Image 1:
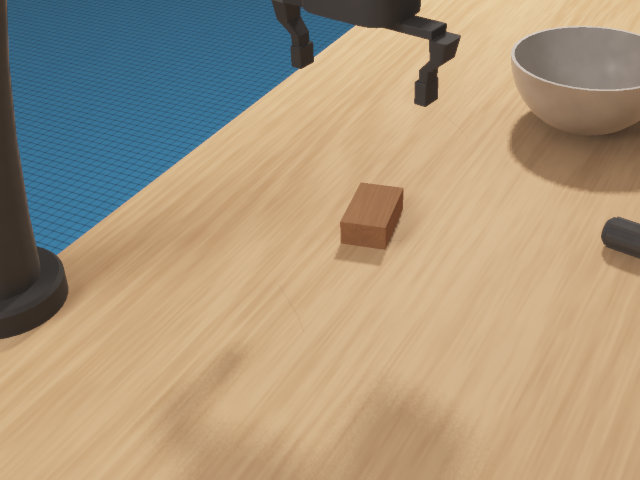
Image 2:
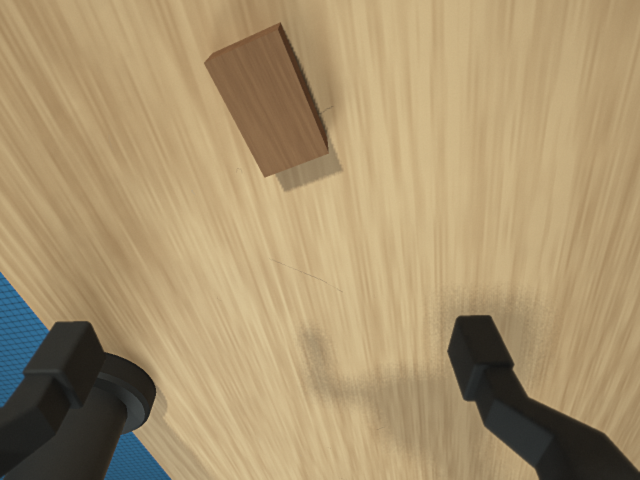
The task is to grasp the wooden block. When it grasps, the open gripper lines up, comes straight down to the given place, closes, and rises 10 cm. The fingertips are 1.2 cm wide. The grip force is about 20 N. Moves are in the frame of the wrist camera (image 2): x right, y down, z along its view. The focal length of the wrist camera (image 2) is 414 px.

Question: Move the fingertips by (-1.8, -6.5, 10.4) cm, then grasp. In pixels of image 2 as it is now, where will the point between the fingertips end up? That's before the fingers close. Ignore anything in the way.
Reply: (262, 166)

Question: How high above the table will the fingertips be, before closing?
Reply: 1.1 cm

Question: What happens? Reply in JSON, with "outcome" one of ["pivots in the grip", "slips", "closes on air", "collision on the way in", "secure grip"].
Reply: {"outcome": "slips"}
